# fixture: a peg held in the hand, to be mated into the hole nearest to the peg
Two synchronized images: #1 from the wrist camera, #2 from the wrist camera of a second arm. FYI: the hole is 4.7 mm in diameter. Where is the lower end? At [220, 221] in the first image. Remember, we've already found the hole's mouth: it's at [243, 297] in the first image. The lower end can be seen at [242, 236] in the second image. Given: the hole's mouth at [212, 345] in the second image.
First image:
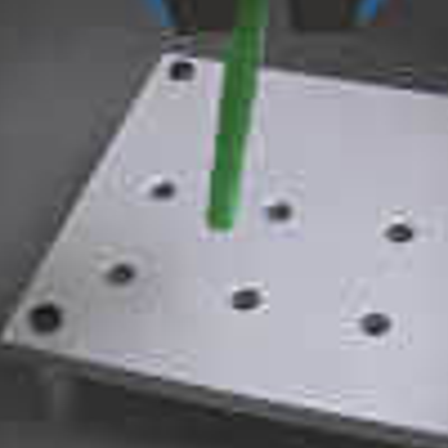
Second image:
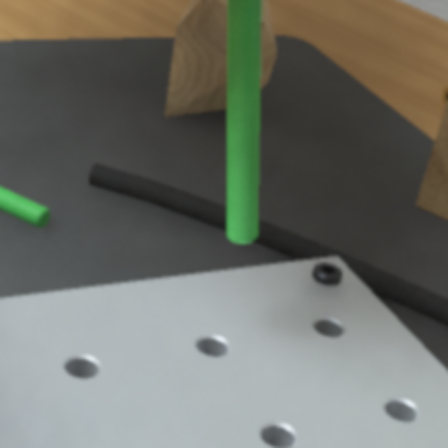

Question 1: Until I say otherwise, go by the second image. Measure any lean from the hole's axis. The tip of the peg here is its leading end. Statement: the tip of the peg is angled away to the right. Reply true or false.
true

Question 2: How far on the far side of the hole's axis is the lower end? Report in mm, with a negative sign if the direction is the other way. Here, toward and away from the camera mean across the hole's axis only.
+3

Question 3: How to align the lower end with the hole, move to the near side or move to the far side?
near side
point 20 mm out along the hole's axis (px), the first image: [241, 199]
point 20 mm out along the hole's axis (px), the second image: [236, 228]
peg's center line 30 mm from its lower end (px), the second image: [244, 29]
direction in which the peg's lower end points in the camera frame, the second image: [0.00, 0.83, 0.55]
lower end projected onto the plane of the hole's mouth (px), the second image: [221, 335]
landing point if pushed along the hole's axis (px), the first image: [224, 304]

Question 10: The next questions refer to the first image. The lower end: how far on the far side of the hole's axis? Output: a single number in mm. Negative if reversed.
-1
